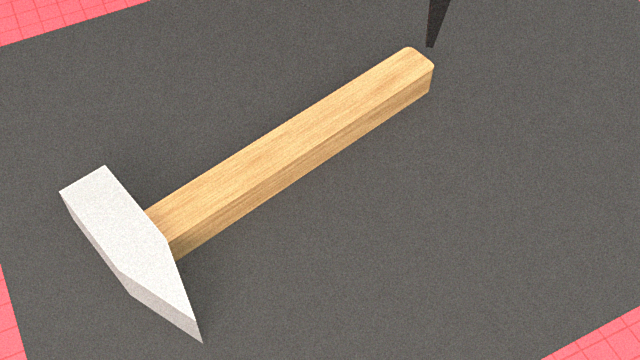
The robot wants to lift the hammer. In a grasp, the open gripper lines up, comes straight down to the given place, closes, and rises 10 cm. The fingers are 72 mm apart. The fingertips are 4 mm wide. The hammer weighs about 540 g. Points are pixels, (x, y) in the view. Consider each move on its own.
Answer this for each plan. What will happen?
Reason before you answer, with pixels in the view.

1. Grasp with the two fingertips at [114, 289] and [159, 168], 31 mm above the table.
Way in: clear.
Between the pads: nothing. They close 4 mm short of it.
Answer: The fingers miss it, and close on air.

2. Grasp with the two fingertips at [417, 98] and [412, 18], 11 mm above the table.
Way in: clear.
The fingers overlap it by 10 mm from their tips.
They only catch its edge, so the first finger pushes it aside.
Answer: A finger catches its edge, and pushes it aside.
